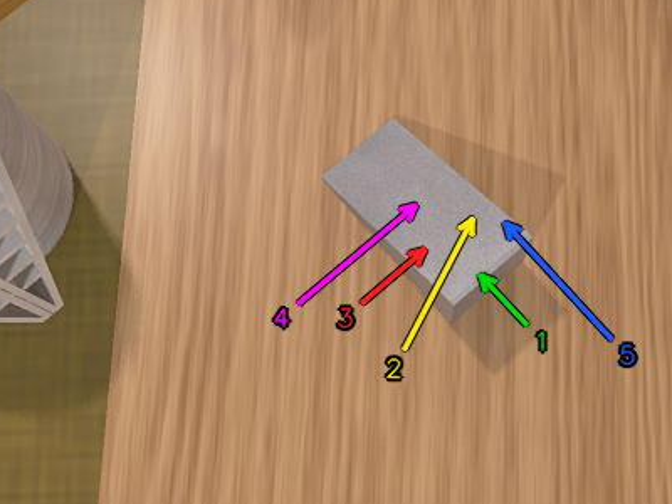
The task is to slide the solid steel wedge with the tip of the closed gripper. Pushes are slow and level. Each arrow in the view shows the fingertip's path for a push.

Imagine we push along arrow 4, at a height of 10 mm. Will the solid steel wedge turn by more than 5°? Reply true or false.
true
